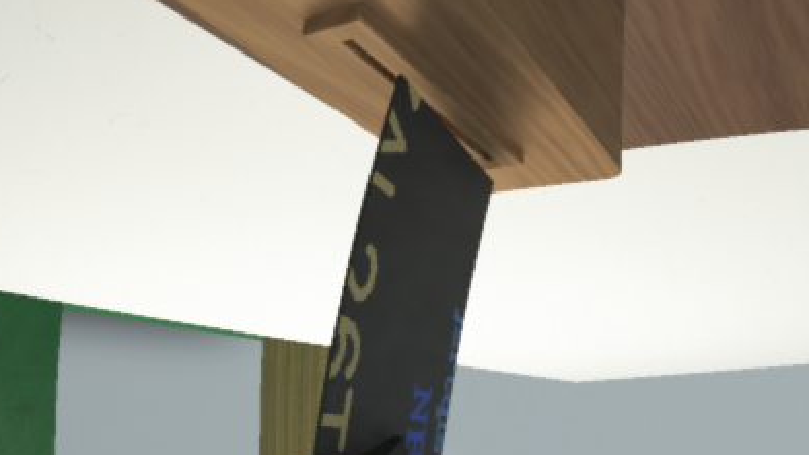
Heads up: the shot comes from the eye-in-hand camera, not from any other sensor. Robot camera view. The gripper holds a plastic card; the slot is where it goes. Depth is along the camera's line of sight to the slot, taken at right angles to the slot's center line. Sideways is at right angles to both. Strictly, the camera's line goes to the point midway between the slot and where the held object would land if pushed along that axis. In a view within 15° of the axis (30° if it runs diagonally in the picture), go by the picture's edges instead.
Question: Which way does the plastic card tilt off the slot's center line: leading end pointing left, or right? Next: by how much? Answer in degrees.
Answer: Right, 9.4 degrees
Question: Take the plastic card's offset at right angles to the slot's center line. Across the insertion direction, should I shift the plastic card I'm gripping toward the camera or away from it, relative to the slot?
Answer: I should shift it toward the camera.
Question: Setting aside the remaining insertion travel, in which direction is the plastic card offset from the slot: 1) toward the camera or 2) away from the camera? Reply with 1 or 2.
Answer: 2
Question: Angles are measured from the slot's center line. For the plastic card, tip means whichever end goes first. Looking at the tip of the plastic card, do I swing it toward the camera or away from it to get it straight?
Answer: Away
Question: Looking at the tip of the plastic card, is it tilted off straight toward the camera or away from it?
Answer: Toward
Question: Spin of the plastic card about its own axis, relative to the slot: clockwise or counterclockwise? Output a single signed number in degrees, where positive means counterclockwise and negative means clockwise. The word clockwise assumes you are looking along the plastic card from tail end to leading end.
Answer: -8.4
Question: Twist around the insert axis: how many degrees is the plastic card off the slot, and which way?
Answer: 8.4°, clockwise
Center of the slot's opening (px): (428, 109)
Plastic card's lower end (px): (453, 135)
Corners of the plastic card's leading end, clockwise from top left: (401, 77), (406, 77), (492, 179), (489, 178)
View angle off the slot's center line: 64.6 degrees
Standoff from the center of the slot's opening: 1.5 mm
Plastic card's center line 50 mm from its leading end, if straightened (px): (441, 394)
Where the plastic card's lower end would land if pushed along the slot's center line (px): (454, 128)
